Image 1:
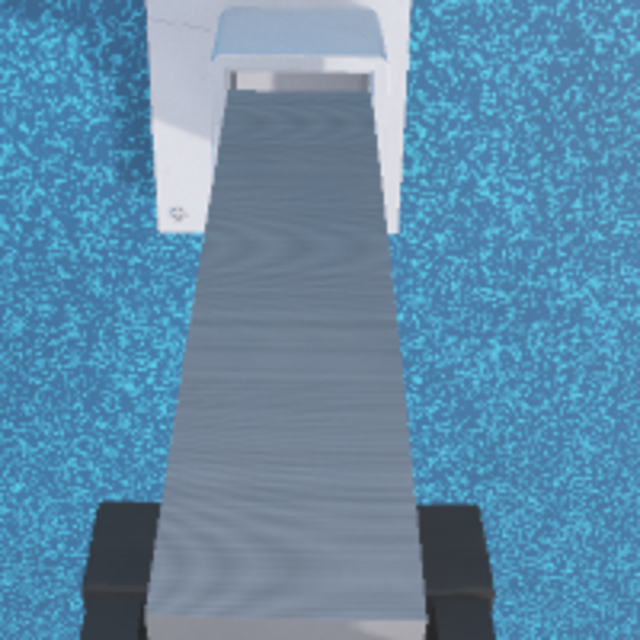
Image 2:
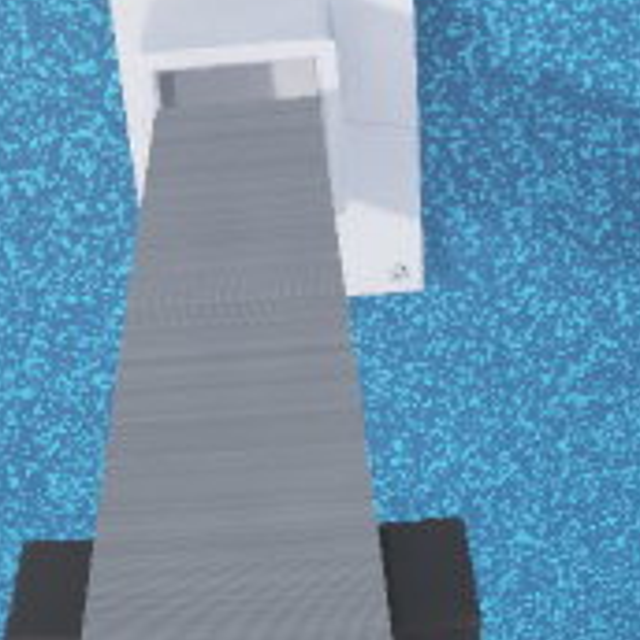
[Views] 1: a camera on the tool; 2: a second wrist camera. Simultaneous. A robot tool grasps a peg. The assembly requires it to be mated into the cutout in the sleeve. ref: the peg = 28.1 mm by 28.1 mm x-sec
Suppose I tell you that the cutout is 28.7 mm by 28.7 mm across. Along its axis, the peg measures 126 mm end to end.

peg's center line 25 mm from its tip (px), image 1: x=297, y=218
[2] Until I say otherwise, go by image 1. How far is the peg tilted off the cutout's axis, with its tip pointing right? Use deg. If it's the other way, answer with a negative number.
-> +0.6
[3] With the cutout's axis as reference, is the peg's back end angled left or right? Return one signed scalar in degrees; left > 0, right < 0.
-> +0.6
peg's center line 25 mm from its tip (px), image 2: x=244, y=245
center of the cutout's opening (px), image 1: x=298, y=137
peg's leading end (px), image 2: x=243, y=174
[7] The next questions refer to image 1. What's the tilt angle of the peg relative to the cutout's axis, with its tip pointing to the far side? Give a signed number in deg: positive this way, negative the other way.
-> -1.1
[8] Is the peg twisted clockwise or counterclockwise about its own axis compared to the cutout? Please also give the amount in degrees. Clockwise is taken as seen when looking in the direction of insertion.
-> 0.0 degrees
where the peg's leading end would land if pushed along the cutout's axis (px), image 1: x=299, y=130
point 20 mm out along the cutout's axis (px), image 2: x=242, y=190
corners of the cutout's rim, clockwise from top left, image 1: x=229, y=73, x=369, y=74, x=364, y=197, x=231, y=196
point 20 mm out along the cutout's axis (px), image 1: x=298, y=181
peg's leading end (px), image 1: x=299, y=154
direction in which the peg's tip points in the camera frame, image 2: [0.00, -0.45, 0.90]
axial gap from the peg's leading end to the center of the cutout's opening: 0.0113 m
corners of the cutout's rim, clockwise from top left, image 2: x=156, y=74, x=316, y=60, x=326, y=200, x=174, y=212
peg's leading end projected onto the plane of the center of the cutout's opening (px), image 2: x=244, y=146
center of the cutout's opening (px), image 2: x=243, y=139
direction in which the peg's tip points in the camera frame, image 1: [0.02, -0.49, 0.87]
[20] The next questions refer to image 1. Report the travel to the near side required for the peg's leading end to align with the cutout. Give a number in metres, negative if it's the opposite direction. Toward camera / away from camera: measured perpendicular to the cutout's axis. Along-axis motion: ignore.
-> -0.0015
